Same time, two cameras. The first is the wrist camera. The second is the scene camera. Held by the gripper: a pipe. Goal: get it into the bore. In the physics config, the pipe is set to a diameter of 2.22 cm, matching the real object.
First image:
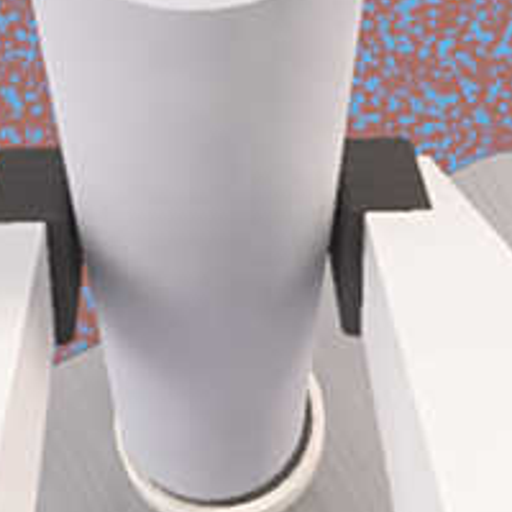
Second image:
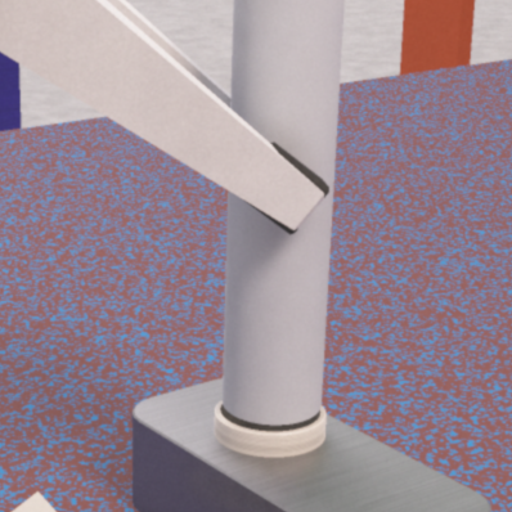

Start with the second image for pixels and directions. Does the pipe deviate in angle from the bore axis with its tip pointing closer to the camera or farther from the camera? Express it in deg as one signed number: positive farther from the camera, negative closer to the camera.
3
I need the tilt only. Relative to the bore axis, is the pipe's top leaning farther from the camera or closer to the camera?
Closer
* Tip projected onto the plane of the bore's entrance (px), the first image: [211, 413]
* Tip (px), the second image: [271, 402]
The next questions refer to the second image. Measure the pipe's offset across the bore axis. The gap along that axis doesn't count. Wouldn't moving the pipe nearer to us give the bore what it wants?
Yes
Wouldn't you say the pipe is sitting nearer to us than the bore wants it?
No
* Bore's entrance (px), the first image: [219, 417]
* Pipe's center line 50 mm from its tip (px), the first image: [205, 230]
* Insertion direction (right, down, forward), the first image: [0.04, 0.37, 0.93]
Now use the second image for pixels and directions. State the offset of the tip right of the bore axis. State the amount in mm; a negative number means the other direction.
0.2
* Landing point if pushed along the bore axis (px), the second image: [271, 408]
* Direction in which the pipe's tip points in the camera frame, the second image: [0.01, 0.91, 0.42]
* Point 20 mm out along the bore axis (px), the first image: [209, 358]
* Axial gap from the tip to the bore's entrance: 1.6 mm
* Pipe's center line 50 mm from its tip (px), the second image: [280, 191]
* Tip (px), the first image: [210, 409]
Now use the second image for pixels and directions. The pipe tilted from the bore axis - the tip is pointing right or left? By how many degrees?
0°
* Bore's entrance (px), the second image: [270, 410]
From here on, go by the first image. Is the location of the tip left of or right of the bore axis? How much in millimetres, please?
Left, 0.8 mm
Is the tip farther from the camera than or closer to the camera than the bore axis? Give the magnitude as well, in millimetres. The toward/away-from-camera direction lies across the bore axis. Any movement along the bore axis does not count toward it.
Farther, 0.6 mm
